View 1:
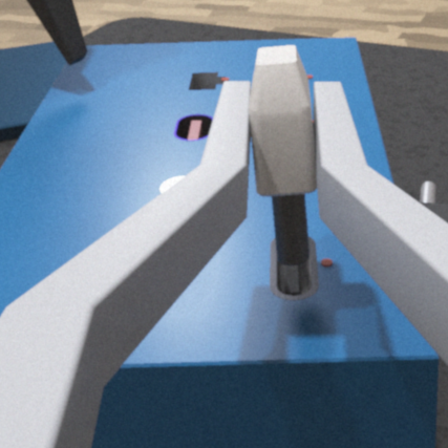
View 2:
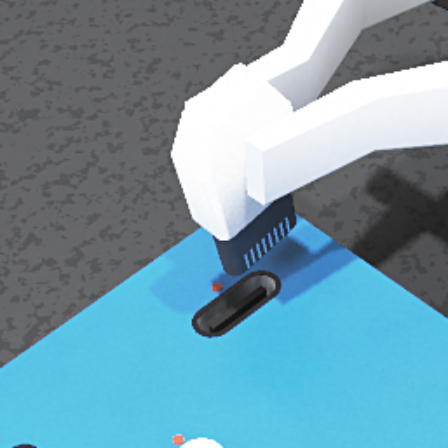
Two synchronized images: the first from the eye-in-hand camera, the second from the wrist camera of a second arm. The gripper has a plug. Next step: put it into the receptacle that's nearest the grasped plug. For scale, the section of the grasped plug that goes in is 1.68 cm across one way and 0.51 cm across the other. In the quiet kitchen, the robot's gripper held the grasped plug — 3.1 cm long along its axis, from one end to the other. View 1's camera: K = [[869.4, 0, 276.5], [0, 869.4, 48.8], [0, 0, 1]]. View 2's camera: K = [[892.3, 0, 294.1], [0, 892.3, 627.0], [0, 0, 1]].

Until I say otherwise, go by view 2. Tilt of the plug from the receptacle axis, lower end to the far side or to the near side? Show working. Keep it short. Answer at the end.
Lower end at [259, 244]
30 mm back along its center line: [224, 103]
If it were straight, that would be at [239, 82]
The difference has a component of 16.5 px to the near side
At about 4.27 px/mm, that's 16.5 / 4.27 = 3.9 mm
Its top leans asin(3.9 / 30) = 7° that way, so its lower end points to the far side
Answer: far side
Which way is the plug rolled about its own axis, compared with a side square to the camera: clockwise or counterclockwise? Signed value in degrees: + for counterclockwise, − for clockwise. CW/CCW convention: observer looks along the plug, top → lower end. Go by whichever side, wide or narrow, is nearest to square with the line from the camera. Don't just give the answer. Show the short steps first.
Across its lower end, its midline runs from [226, 273] to [292, 214]
Square to the camera, that would run from [215, 256] to [304, 231]
So it's rolled about 32° counterclockwise
Answer: 32
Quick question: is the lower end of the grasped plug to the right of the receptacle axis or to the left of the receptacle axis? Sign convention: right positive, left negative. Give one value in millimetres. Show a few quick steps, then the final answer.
Lower end at [259, 244], receptacle at [236, 303]
Gap along the axis ≈ 9.0 mm
Pushed straight in, it lands at [264, 282]
Its miss has a component of 30.7 px right
Scale that way ≈ 5.28 px/mm
Offset = 30.7 / 5.28 = 5.8 mm
Answer: 5.8
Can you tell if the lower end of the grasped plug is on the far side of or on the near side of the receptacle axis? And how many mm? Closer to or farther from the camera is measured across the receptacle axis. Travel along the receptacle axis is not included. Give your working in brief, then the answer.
View 2: lower end at [259, 244], receptacle at [236, 303]
View 1: lower end at [293, 242], receptacle at [293, 264]
Let g be the gap along the axis, d the offset away from view 2's camera, and s the offset to the right in view 2
s ≈ 5.8 mm
In view 2 it looks 9.3 mm out along the axis: 0.72 g + 0.7 d - 0.02 s = 9.3
In view 1 it looks 3.4 mm out along the axis: 0.83 g - 0.33 d - 0.46 s = 3.4
Solving: g = 9.0 mm, d = 4.2 mm
Answer: 4.2 mm to the far side
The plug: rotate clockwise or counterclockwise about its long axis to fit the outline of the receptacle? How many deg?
0 degrees
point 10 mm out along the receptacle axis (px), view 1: [292, 214]
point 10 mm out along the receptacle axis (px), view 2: [229, 261]
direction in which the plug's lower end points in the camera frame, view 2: [0.14, 0.29, 0.95]
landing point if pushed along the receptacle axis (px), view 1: [294, 289]
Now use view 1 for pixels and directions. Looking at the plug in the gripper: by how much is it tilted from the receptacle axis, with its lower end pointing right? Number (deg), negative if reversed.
3
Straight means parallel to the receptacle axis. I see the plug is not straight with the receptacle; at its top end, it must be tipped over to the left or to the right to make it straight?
It must be tipped to the right.
